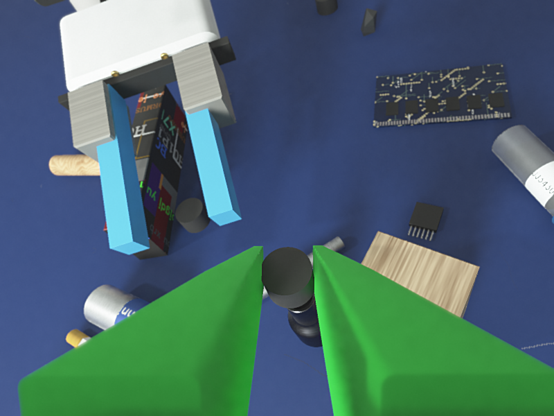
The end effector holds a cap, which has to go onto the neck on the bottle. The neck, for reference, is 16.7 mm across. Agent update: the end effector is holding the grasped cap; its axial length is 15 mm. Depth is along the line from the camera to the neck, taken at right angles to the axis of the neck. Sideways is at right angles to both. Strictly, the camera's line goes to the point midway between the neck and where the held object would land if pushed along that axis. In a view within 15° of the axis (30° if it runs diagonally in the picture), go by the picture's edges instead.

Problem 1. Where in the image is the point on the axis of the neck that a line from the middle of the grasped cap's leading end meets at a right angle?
(287, 277)

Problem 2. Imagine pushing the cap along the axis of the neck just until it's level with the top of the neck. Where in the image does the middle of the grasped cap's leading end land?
(301, 302)

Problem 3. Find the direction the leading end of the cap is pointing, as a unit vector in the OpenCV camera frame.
[0.17, 0.55, 0.82]

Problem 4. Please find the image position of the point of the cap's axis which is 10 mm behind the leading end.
(287, 275)

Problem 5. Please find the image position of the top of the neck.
(298, 295)

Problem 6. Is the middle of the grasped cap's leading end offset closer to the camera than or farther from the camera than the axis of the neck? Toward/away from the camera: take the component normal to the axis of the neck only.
Closer

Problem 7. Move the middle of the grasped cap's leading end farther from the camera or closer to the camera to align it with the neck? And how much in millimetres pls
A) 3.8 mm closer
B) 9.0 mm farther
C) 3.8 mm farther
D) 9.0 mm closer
C

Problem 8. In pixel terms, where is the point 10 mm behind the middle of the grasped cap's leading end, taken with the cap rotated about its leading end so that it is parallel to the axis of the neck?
(285, 275)

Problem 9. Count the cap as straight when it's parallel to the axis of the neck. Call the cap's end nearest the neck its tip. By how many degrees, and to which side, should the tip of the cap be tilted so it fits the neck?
5° to the right

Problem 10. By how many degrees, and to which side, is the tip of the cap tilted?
5° to the left

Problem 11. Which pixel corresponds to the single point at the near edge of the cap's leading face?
(303, 304)

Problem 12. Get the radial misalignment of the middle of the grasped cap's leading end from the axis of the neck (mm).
3.8 mm
